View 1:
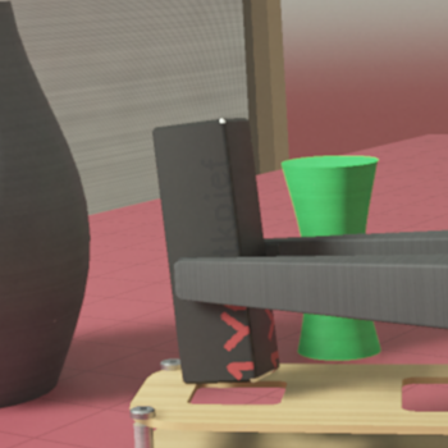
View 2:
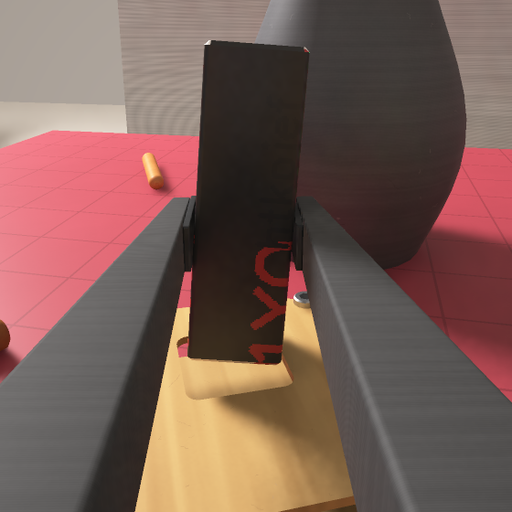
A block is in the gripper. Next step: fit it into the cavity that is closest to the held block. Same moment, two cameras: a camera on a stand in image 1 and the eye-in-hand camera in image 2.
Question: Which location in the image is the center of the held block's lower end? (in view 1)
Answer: [232, 377]
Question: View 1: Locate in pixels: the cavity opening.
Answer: [237, 392]
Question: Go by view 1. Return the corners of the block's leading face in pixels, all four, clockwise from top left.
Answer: [186, 384], [211, 373], [277, 370], [254, 382]
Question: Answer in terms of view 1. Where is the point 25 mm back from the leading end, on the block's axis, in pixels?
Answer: [220, 286]
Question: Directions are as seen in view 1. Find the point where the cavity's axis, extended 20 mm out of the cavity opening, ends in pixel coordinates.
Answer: [233, 320]
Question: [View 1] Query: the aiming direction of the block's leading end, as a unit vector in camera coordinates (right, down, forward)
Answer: [0.12, 0.99, -0.05]
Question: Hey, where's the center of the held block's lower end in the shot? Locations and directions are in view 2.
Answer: [234, 341]
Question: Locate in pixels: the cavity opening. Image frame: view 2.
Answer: [232, 359]
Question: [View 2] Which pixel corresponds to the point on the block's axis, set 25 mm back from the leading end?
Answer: [241, 244]
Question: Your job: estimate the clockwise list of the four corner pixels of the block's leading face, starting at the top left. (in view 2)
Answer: [197, 321], [271, 326], [276, 365], [191, 360]
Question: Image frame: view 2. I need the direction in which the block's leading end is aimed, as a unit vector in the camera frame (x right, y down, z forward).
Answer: [-0.07, 0.98, 0.19]
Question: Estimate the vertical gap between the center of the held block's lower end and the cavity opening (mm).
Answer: 3.9
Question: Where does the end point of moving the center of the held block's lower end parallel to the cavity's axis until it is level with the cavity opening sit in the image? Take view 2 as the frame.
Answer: [234, 355]
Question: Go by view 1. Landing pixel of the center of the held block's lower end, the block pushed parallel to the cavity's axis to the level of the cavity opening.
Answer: [232, 391]
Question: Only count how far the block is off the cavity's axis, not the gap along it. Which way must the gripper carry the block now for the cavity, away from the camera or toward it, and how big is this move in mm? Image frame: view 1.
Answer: Toward the camera, 1.1 mm.
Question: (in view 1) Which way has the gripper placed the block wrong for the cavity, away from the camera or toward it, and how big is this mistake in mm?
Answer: Away from the camera, 1.1 mm.
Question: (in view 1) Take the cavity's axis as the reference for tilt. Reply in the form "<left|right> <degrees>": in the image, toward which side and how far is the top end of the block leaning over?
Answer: left 4
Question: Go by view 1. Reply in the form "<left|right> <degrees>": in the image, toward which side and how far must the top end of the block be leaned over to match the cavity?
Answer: right 4
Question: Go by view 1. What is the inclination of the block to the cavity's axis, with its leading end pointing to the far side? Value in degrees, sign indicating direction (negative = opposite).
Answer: -6
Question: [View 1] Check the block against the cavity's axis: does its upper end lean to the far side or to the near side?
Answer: far side
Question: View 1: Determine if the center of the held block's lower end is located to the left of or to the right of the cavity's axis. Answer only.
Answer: left
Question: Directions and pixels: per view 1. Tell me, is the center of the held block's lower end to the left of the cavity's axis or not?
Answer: yes
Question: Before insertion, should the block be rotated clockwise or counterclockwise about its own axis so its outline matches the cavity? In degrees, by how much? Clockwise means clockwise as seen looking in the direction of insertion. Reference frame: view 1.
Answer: 12° counterclockwise
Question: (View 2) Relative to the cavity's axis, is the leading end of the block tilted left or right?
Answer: left
